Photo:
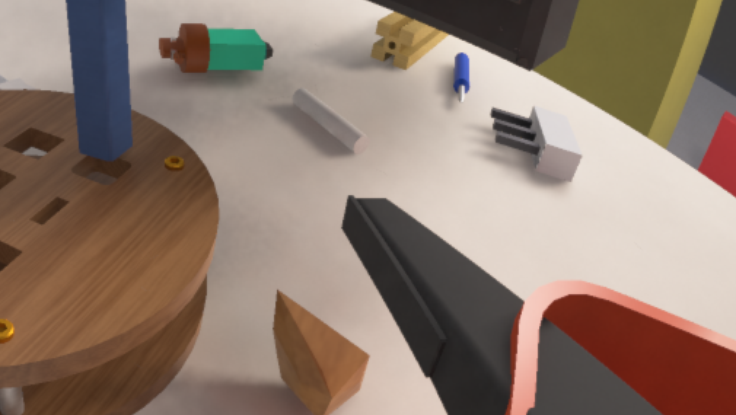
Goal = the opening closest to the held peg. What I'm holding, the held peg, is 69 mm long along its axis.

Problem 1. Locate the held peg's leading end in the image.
[106, 148]

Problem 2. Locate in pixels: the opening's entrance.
[101, 167]

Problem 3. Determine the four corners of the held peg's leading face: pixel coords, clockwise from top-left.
[77, 152], [100, 135], [134, 144], [111, 162]

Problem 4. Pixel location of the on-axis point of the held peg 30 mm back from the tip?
[98, 33]

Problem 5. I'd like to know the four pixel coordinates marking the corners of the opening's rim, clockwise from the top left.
[67, 171], [94, 149], [134, 164], [108, 186]

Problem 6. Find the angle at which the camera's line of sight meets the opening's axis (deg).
57 degrees

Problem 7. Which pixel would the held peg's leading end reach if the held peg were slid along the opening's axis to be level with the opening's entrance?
[105, 155]

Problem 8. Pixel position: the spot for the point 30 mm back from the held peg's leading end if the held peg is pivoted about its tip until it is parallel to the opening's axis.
[108, 36]

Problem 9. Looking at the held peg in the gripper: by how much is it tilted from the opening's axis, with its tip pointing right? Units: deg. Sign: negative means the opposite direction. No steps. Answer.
+4

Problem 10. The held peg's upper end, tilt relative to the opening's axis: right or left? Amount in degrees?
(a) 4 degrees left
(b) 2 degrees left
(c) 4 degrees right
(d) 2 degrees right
a

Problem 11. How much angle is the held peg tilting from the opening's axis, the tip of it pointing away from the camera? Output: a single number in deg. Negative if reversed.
-3

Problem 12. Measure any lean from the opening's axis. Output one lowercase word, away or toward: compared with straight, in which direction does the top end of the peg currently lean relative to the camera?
away

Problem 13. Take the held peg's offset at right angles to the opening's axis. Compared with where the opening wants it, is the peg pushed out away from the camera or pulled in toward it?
Pushed out

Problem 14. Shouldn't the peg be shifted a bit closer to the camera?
Yes

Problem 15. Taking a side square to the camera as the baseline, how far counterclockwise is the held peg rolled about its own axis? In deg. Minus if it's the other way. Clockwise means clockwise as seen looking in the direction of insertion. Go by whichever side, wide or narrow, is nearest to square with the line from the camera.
-36
